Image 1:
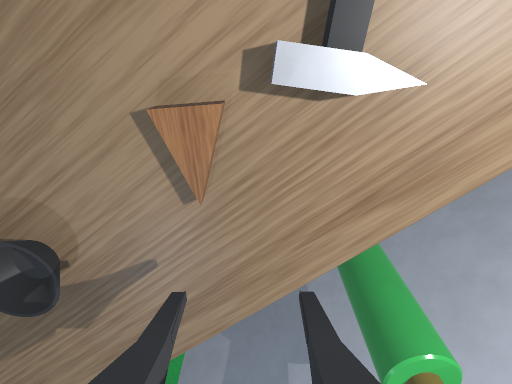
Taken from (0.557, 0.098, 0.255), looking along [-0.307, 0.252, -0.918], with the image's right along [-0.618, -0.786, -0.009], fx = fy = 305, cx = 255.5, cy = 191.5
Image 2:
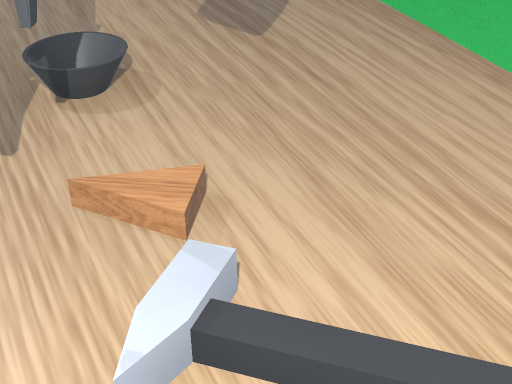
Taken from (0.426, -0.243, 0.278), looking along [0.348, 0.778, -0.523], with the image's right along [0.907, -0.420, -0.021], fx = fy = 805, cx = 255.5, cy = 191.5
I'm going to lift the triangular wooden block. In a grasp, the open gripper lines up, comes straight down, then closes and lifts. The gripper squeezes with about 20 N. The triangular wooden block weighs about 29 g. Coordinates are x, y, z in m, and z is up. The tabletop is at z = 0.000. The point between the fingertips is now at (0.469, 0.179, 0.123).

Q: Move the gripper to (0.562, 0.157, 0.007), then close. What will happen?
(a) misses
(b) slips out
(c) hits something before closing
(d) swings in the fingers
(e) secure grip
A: c

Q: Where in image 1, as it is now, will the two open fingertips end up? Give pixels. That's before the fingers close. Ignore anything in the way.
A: (157, 105) and (236, 104)

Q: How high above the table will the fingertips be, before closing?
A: 0.007 m
